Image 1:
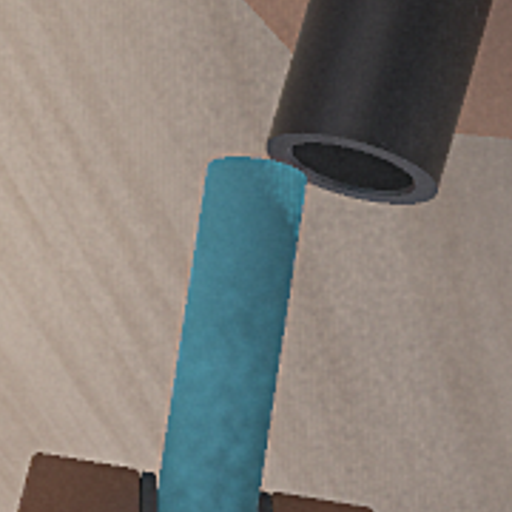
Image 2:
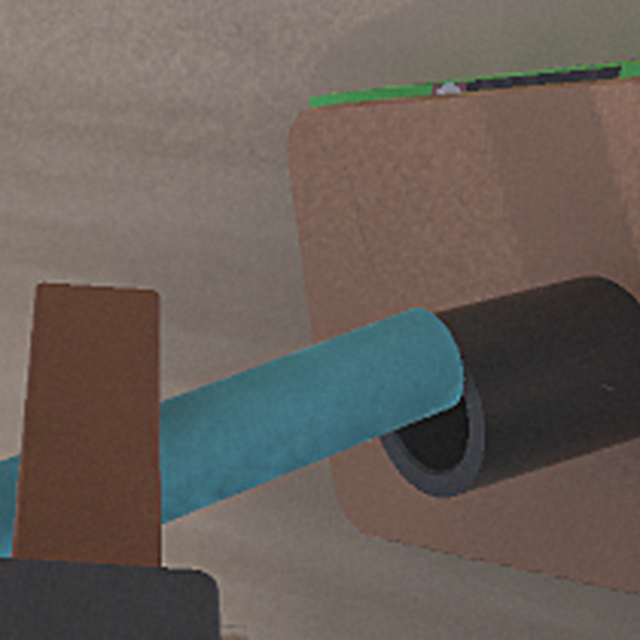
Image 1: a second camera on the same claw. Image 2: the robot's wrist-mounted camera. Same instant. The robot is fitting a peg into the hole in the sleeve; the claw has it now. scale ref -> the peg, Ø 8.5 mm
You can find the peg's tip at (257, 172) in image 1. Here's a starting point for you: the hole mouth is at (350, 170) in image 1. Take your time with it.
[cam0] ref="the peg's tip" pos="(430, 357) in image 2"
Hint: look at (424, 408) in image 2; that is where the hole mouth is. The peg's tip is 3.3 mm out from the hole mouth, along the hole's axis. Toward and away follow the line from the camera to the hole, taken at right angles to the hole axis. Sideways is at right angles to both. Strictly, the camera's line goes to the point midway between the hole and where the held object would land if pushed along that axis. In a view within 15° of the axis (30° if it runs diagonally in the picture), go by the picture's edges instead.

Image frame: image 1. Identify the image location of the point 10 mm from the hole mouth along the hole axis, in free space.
(318, 280)
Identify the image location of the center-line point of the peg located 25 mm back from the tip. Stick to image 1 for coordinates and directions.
(212, 465)
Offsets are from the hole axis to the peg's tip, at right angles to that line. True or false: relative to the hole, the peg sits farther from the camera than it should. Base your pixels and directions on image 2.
False
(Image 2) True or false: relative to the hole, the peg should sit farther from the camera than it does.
True
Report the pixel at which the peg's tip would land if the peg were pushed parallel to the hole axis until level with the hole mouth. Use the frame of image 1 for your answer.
(268, 136)
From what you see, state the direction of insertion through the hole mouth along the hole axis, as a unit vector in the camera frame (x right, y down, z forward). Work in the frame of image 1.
[0.29, -0.96, 0.08]
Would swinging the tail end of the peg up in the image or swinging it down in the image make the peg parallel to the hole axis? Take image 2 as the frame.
up
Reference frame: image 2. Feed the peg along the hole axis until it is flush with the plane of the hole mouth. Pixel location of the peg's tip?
(460, 349)
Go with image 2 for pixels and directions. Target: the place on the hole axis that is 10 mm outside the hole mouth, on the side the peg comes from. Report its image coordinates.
(332, 434)
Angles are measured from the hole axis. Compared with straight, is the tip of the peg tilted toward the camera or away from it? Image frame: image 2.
The tip is tilted 6° toward the camera.
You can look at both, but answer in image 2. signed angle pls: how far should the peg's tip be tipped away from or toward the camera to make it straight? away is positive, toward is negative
+6°
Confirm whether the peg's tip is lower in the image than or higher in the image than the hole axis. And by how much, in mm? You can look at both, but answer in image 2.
higher, 3.9 mm
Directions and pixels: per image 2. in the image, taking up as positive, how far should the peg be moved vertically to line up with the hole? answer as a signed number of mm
-3.9 mm
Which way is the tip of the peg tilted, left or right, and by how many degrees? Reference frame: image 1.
Left, 8 degrees
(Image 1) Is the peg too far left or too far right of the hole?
left
